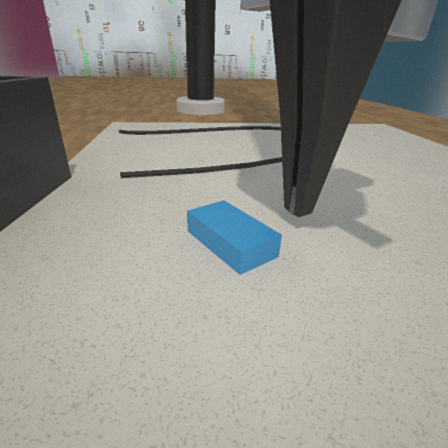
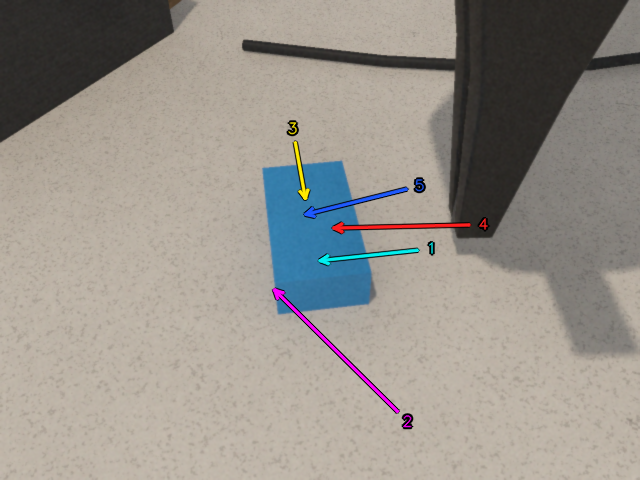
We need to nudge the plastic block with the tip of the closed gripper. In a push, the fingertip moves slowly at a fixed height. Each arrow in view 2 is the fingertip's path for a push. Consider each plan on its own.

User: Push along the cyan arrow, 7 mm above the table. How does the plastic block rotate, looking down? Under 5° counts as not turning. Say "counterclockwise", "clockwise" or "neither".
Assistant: clockwise

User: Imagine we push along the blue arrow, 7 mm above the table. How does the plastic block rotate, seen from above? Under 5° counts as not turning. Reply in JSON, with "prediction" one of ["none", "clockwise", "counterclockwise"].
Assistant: {"prediction": "counterclockwise"}
